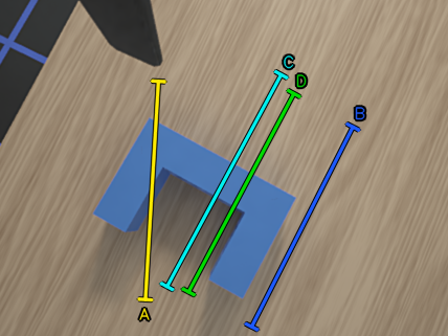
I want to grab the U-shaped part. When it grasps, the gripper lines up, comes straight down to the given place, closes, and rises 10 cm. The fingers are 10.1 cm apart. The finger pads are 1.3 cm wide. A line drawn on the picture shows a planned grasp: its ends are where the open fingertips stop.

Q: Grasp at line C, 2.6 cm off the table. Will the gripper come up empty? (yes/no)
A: yes
